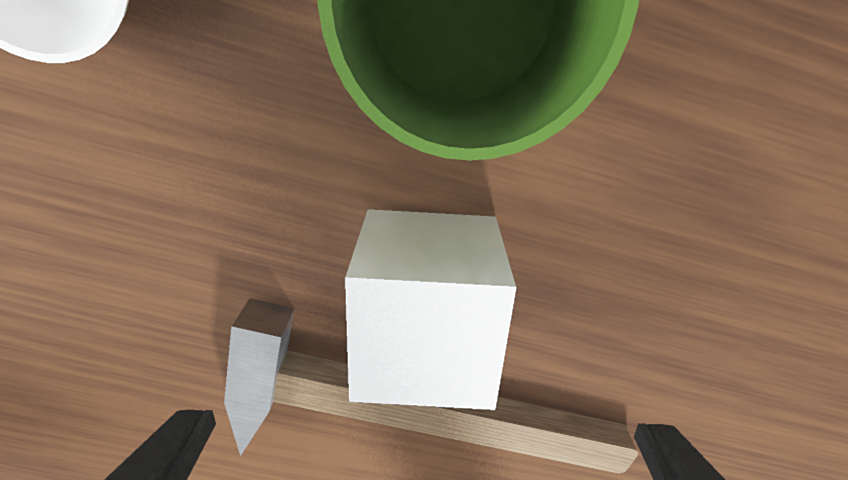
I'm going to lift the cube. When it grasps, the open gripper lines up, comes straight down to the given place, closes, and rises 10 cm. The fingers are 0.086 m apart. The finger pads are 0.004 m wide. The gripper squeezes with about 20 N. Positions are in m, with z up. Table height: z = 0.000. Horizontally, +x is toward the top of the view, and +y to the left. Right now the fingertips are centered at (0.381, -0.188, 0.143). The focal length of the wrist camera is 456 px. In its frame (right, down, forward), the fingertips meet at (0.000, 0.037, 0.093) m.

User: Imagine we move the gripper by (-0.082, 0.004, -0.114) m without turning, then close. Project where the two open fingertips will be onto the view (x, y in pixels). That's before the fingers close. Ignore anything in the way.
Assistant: (336, 350) and (505, 355)

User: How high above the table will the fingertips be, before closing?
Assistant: 0.030 m

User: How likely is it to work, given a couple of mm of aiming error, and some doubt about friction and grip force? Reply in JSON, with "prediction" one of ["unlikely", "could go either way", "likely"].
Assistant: {"prediction": "likely"}

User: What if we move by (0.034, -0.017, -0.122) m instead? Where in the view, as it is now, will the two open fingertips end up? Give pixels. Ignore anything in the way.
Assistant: (366, 117) and (577, 122)

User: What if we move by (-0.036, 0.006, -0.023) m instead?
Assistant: (255, 441) and (556, 450)

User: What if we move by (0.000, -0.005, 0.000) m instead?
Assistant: (238, 416) and (658, 429)
